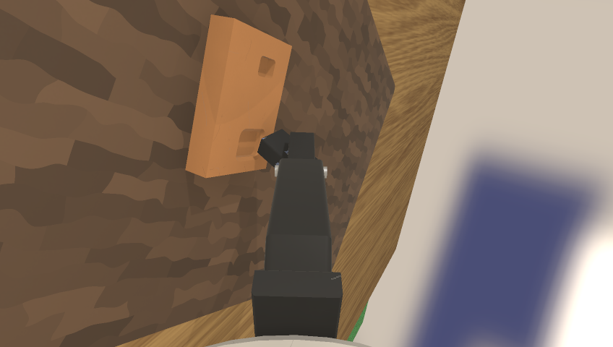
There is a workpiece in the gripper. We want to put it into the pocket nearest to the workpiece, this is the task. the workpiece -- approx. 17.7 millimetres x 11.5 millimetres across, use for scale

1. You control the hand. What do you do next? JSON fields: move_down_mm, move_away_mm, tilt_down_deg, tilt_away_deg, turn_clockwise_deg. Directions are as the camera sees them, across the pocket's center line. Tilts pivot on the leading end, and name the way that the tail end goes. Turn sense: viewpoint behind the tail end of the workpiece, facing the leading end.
{"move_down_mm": 5.5, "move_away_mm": -10.5, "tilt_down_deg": -22, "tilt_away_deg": -3, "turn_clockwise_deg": 24}
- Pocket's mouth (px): (251, 144)
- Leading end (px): (269, 140)
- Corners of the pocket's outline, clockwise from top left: (242, 131), (264, 132), (258, 156), (237, 158)
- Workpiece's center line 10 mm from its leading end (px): (282, 151)
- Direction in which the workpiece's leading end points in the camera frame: [-0.72, -0.63, 0.29]
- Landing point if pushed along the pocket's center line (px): (263, 138)
